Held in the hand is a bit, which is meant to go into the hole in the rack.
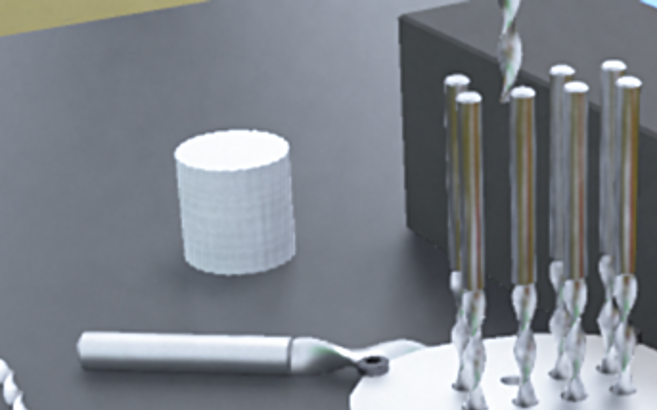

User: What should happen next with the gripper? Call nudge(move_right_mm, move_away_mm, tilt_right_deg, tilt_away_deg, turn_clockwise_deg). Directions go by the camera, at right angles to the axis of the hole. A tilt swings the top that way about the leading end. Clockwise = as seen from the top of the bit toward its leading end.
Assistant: nudge(0.0, 0.0, 0, 0, 0)
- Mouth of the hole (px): (513, 380)
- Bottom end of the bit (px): (509, 99)
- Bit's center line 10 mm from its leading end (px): (508, 22)
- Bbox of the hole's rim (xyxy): [501, 374, 525, 385]
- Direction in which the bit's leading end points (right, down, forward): [0.02, 0.86, 0.51]
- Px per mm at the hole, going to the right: 7.2
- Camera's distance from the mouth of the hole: 30.5 cm
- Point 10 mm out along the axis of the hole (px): (512, 313)
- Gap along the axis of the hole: 40 mm
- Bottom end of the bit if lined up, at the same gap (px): (509, 99)
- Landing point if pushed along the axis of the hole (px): (513, 380)
